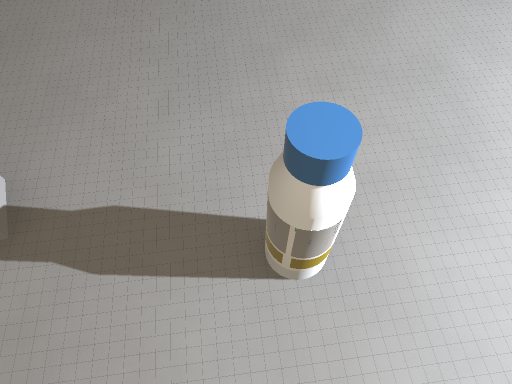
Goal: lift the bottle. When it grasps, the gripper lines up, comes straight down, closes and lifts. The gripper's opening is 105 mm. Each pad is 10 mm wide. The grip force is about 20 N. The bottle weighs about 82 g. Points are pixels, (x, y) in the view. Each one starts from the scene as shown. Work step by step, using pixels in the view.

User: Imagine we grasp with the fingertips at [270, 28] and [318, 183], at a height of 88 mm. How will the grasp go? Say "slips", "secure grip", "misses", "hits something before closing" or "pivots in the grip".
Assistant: Way in: a finger hits the bottle at [339, 144].
Answer: hits something before closing

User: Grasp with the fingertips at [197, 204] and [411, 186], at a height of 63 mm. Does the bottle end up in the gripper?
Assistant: Way in: clear.
The fingers overlap it by 50 mm from their tips.
Width at the pads: 38 mm
Once gripped, the pads press on it head-on.
Weight: about 82 g
Center of mass: [304, 210], 2 mm horizontally from the middle of where it's gripped
The pads can hold that.
Answer: Yes.
